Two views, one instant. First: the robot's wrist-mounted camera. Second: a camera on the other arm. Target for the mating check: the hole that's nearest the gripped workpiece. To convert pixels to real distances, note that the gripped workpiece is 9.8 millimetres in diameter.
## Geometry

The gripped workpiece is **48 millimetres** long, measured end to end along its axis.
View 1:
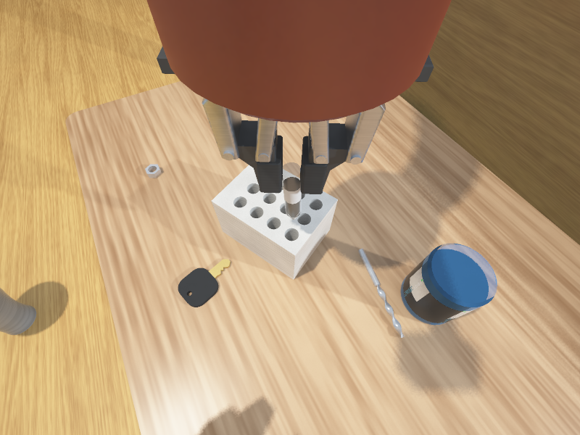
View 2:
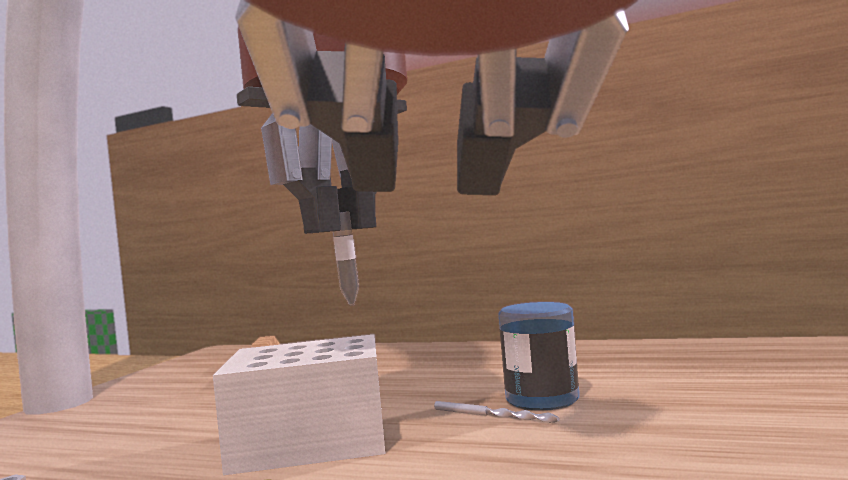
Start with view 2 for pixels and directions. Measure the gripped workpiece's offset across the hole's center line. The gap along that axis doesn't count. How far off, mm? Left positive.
-1.4 mm
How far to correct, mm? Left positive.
1.4 mm
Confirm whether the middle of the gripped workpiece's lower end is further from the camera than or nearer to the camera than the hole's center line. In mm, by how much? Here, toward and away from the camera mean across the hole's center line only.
0.9 mm nearer
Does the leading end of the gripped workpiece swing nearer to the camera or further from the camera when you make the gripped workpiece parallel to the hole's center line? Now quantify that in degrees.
2° nearer
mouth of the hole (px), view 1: (291, 234)
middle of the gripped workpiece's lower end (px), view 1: (293, 217)
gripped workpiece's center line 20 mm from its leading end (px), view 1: (292, 200)
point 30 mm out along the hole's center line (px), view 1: (292, 211)
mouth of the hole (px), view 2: (353, 353)
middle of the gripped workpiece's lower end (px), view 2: (351, 305)
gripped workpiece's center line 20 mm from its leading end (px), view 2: (346, 266)
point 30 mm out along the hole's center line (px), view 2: (348, 295)
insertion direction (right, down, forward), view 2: [0.09, 1.00, 0.03]
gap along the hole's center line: 25.2 mm
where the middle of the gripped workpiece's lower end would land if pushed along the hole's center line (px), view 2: (356, 353)
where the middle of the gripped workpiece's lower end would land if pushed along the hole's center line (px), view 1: (292, 236)
